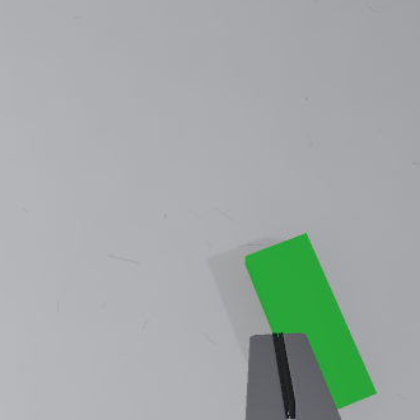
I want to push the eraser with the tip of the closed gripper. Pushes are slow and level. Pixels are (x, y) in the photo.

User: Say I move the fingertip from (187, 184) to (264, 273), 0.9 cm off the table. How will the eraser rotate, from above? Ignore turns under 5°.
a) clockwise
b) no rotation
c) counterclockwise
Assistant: b
